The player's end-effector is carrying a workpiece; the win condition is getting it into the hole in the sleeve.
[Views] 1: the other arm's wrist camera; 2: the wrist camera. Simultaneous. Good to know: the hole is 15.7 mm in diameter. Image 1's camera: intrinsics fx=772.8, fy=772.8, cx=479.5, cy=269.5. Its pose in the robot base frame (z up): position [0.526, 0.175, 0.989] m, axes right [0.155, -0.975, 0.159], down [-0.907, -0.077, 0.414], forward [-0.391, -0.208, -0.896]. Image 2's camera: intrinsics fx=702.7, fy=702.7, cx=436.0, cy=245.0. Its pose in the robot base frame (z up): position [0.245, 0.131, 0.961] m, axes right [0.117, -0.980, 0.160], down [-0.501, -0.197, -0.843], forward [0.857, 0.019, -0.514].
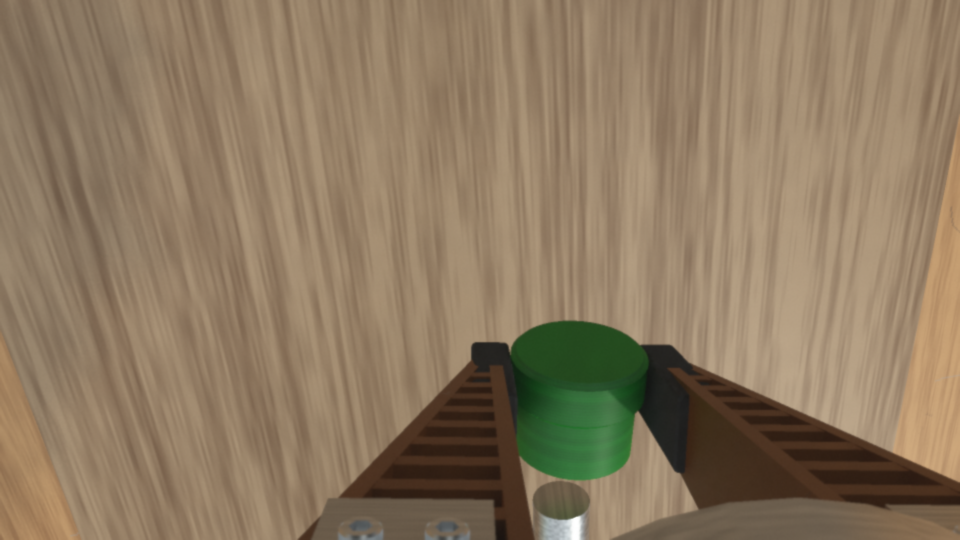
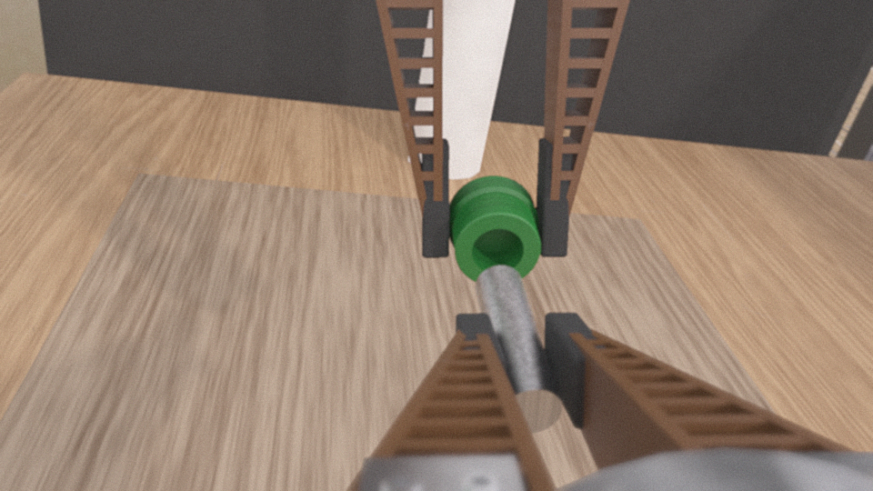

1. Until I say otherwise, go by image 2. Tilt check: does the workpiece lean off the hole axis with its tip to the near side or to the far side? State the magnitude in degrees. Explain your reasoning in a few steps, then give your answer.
Tip at (498, 285)
30 mm back along its center line: (517, 355)
If it were straight, that would be at (510, 354)
The difference has a component of 2.4 px to the far side
At about 3.19 px/mm, that's 2.4 / 3.19 = 0.8 mm
Its rear end leans asin(0.8 / 30) = 2° that way, so its tip points to the near side
Answer: Near side, 2°
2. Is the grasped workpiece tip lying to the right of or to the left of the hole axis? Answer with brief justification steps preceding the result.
Tip at (498, 285), hole at (497, 251)
Gap along the axis ≈ 16.6 mm
Pushed straight in, it lands at (493, 254)
Its miss has a component of 4.8 px left
Scale that way ≈ 3.35 px/mm
Offset = 4.8 / 3.35 = 1.4 mm
Answer: Left
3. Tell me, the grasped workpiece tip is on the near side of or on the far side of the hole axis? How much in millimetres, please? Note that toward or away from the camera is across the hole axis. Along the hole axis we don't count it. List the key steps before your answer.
Image 2: tip at (498, 285), hole at (497, 251)
Image 1: tip at (561, 499), hole at (571, 443)
Let g be the gap along the axis, d the offset away from image 2's camera, and s the offset to the right in image 2
s ≈ -1.4 mm
In image 2 it looks 9.4 mm out along the axis: 0.53 g + 0.85 d + 0.01 s = 9.4
In image 1 it looks 12.9 mm out along the axis: 0.81 g - 0.59 d + 0.02 s = 12.9
Solving: g = 16.5 mm, d = 0.8 mm
Answer: Far side, 0.8 mm
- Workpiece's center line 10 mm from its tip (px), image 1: (560, 532)
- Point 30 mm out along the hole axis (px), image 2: (508, 310)
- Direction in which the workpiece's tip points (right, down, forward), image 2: [-0.08, -0.52, 0.85]
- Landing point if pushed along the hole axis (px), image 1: (565, 440)
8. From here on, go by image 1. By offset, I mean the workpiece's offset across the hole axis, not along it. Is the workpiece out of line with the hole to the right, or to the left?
left
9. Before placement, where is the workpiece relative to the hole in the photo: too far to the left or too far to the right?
It's too far to the left.
